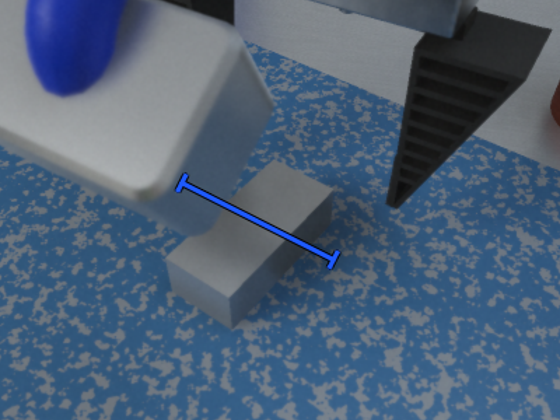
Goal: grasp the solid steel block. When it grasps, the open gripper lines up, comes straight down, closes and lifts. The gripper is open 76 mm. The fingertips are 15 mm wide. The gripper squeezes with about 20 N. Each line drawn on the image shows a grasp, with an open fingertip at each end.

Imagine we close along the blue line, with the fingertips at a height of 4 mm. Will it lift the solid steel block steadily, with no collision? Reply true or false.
true
